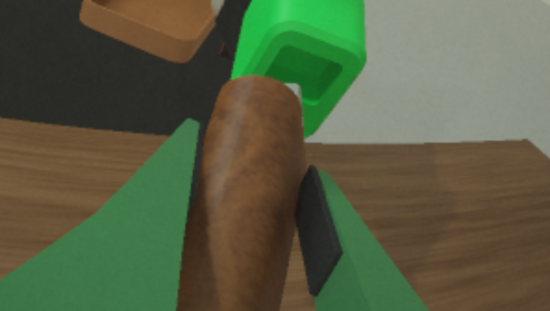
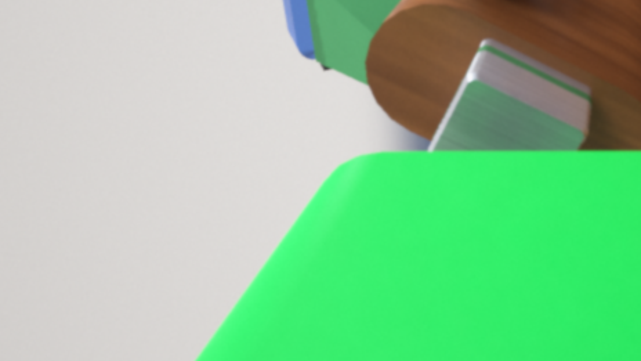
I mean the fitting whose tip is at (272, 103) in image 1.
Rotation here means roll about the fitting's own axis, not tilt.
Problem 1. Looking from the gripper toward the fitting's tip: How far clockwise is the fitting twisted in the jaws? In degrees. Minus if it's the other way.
-28
